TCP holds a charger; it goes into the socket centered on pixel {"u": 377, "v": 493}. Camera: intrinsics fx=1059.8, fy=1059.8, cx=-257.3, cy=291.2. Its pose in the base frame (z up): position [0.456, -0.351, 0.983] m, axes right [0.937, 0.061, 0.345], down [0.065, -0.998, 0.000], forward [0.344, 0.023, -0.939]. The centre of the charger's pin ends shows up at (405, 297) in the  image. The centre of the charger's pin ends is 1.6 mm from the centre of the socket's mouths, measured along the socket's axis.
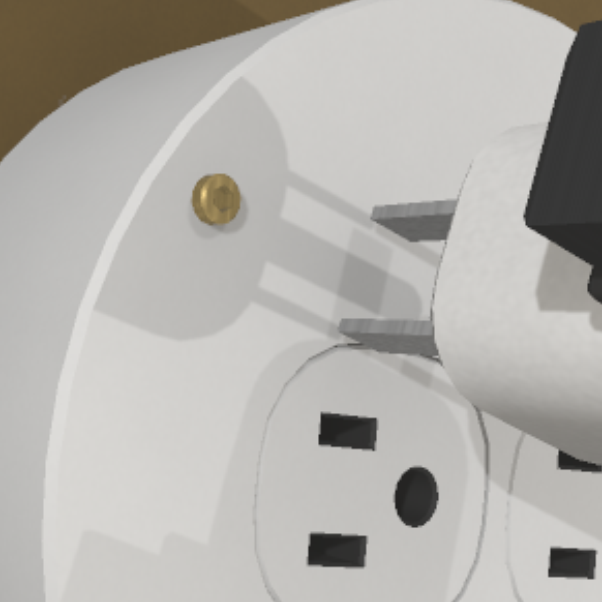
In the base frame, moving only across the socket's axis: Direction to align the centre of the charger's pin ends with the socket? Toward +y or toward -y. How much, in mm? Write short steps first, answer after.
Move toward the bottom of the picture ≈ 21.5 mm, along [-0.04, -1.00, 0.00]
Move away from the viewer ≈ 0.1 mm, along [1.00, -0.04, 0.00]
y: 21.5 × -1.0 + 0.1 × -0.04 = -21.5 mm
=> -y, 21.5 mm
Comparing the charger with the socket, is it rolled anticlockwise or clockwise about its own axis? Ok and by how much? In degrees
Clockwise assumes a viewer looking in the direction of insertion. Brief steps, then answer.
Across its leading end, its midline runs from (388, 358) to (423, 236)
Matched to the socket, that would run from (400, 362) to (411, 231)
So it's rolled about 14° clockwise
=> Clockwise, 14°
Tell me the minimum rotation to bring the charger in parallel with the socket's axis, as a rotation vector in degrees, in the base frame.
[0, 0, 0]
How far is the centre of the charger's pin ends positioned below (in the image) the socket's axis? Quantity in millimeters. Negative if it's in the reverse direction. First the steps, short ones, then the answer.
Leading end at (405, 297), socket at (377, 493)
Gap along the axis ≈ 1.6 mm
Pushed straight in, it lands at (392, 297)
Its miss has a component of 197.3 px toward the top of the picture
Scale that way ≈ 9.19 px/mm
Offset = 197.3 / 9.19 = 21.5 mm
=> -21.5
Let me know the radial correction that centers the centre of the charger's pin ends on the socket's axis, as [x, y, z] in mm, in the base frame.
[-0.8, -21.4, 0.0]
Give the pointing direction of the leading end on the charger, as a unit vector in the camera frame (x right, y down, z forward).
[-0.34, 0.00, 0.94]
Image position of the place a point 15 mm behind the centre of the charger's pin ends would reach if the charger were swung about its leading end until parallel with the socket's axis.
(553, 297)
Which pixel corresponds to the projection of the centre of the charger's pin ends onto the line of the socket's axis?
(391, 496)
